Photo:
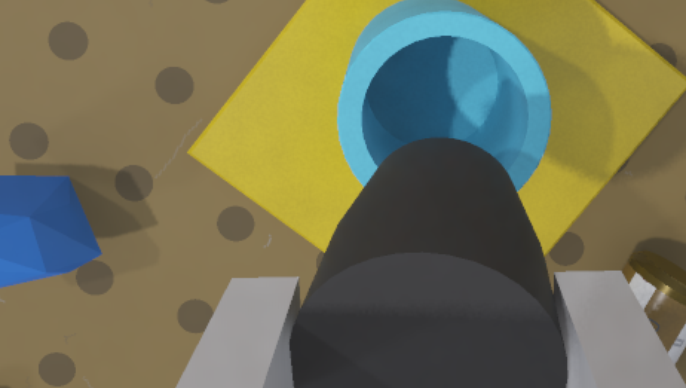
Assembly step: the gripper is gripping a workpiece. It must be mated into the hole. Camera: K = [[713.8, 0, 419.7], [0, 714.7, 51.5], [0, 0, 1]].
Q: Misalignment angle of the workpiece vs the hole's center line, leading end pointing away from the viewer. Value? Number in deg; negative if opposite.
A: -9
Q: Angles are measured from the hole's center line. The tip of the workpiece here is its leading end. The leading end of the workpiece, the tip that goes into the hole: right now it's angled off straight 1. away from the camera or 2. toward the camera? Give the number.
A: 2
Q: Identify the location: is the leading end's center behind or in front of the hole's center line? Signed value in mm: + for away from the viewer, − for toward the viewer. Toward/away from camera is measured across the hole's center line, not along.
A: 8.9
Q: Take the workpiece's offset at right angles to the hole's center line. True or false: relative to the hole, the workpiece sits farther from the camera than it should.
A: True
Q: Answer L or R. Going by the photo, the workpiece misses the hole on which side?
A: L
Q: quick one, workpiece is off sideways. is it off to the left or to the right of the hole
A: to the left
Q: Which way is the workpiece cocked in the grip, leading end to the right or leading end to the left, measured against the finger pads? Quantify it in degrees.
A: 5 deg right
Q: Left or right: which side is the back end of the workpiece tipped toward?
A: Left
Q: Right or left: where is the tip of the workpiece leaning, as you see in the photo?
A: right
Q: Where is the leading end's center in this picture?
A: (441, 204)
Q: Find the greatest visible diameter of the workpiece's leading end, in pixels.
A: 149
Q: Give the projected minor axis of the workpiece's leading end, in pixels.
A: 129
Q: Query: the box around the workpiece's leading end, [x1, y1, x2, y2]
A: [367, 137, 517, 267]
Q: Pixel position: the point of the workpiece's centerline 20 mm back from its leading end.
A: (434, 284)
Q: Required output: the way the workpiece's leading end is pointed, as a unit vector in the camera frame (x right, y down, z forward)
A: [0.08, -0.34, 0.94]
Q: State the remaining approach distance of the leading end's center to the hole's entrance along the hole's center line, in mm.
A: Unclear when looking along the axis: about 9 to 24 mm. A look from the side would help.
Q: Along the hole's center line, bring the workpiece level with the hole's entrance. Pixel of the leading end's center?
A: (433, 170)
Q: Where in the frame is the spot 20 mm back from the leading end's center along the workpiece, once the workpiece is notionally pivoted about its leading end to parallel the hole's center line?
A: (454, 256)
